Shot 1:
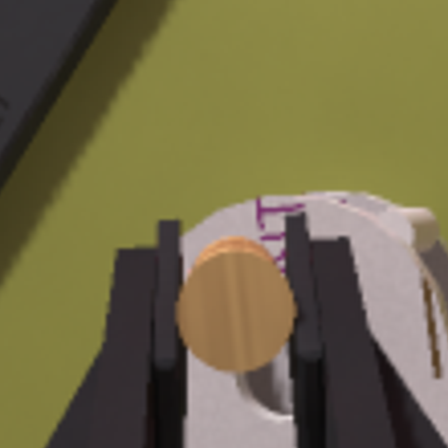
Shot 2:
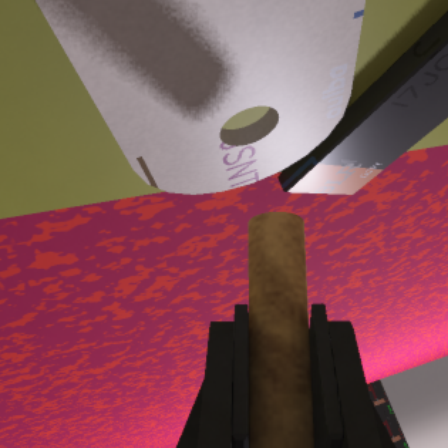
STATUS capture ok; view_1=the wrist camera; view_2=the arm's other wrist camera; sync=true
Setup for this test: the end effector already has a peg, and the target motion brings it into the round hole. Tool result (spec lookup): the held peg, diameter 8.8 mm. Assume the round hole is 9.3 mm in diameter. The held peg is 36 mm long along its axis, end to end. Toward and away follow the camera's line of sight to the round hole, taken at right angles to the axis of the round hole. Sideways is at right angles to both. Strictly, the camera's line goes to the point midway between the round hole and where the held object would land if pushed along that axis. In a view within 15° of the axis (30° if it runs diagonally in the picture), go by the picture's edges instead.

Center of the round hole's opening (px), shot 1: [277, 372]
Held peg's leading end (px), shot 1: [234, 283]
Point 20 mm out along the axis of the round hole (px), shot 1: [211, 401]
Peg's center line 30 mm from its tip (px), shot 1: [235, 305]
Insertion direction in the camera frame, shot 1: [0.29, 0.19, 0.94]
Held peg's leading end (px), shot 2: [276, 223]
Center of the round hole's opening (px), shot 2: [249, 126]
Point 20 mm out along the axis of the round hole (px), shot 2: [298, 245]
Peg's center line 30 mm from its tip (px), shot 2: [281, 423]
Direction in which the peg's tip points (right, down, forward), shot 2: [-0.01, -0.93, 0.37]
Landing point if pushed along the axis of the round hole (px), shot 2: [250, 160]
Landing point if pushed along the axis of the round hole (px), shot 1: [272, 274]
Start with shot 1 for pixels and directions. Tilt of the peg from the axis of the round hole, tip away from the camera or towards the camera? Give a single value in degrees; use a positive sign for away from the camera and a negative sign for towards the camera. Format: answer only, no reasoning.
18
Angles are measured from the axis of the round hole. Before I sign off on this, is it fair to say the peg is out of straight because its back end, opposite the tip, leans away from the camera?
No
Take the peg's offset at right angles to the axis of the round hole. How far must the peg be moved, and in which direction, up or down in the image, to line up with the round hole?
9.5 mm down
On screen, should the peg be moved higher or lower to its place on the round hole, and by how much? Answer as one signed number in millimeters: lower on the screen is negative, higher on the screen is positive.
-9.5 mm
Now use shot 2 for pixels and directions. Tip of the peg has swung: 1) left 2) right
2
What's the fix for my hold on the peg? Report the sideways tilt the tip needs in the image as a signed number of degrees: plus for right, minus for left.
-19°
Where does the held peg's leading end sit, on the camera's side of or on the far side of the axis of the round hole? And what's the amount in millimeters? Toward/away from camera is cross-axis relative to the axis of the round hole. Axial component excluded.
Far side, 9.6 mm
